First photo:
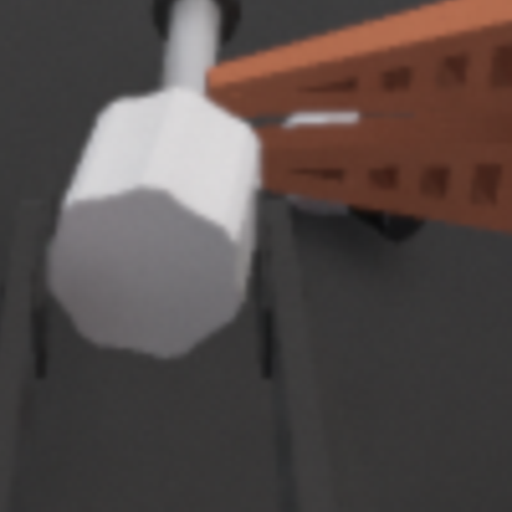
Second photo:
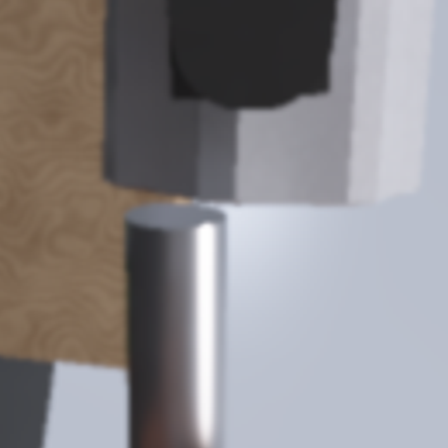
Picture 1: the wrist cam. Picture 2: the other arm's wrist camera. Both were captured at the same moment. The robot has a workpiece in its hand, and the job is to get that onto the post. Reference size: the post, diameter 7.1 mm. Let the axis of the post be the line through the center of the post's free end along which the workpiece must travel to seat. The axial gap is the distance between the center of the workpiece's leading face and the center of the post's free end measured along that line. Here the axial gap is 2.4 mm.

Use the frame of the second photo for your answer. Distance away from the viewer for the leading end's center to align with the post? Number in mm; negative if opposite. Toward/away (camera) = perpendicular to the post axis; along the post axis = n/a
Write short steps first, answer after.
The second photo: leading end at (258, 181), post at (175, 215)
The first photo: leading end at (174, 169), post at (172, 199)
Let g be the gap along the axis, d the offset away from the second photo's camera, and s the offset to the right in the second photo
s ≈ 5.7 mm
In the second photo it looks 2.3 mm out along the axis: 0.97 g + 0.25 d - 0.01 s = 2.3
In the first photo it looks -0.2 mm across the axis (right is positive): -1.0 d - 0.03 s = -0.2
Solving: g = 2.4 mm, d = 0.0 mm
=> 0.0

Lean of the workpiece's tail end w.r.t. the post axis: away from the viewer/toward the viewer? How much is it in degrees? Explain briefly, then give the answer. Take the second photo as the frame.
Leading end at (258, 181)
10 mm back along its center line: (265, 29)
If it were straight, that would be at (261, 31)
The difference has a component of 2.1 px away from the viewer
At about 2.43 px/mm, that's 2.1 / 2.43 = 0.9 mm
Its tail end leans asin(0.9 / 10) = 5° that way, so its leading end points toward the viewer
=> Away, 5°

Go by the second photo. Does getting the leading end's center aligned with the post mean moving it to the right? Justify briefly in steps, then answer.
Leading end at (258, 181), post at (175, 215)
Gap along the axis ≈ 2.4 mm
Pushed straight on, it lands at (258, 215)
Its miss has a component of 82.4 px to the right
Scale that way ≈ 14.53 px/mm
Offset = 82.4 / 14.53 = 5.7 mm
=> No
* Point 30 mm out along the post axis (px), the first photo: (153, 352)
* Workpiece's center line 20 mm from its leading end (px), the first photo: (146, 260)
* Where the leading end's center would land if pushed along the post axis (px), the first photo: (175, 159)

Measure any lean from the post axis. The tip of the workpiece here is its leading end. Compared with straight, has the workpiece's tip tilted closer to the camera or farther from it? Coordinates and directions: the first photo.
Farther from the camera.

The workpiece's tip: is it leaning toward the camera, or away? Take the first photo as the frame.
away

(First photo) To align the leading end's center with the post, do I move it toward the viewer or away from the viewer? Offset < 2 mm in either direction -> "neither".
Away

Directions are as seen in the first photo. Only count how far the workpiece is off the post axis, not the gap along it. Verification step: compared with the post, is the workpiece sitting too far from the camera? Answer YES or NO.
NO
